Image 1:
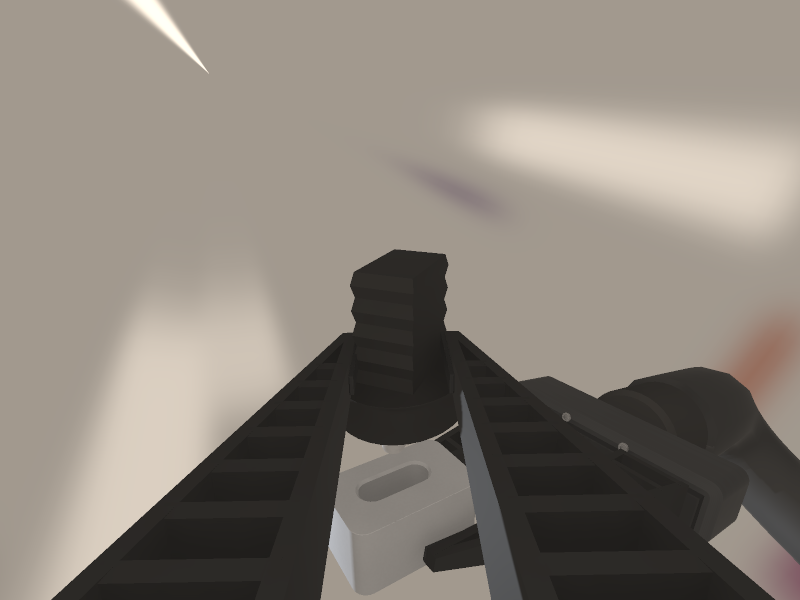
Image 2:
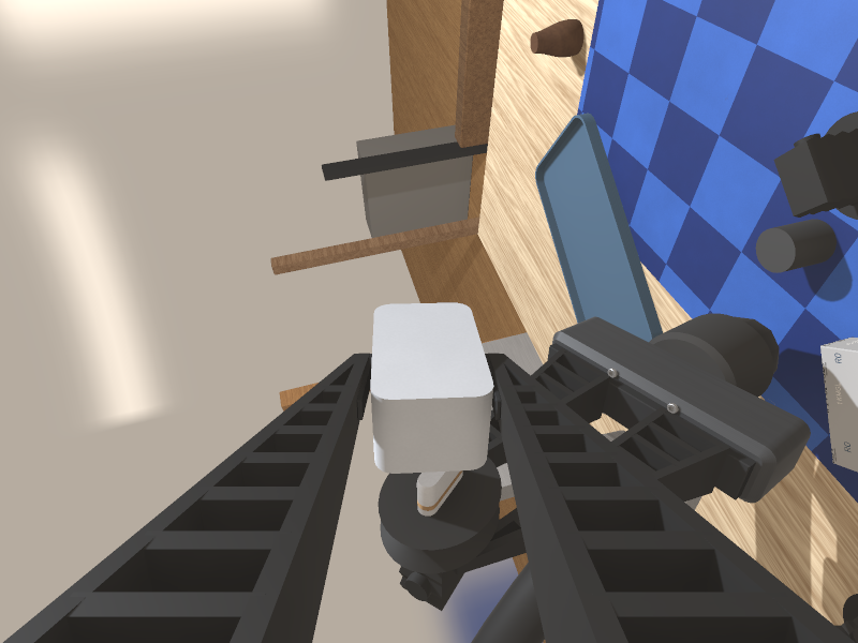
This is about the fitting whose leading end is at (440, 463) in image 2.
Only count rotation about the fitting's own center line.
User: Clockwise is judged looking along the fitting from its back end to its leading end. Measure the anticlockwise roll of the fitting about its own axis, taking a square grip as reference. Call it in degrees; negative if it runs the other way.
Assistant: -23.2

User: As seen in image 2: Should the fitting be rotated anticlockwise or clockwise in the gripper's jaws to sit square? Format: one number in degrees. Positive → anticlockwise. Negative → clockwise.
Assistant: -23.2

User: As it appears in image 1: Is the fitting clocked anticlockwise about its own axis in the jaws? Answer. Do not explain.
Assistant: no

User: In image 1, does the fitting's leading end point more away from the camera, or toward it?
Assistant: away

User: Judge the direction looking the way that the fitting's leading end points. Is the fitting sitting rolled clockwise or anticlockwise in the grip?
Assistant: clockwise
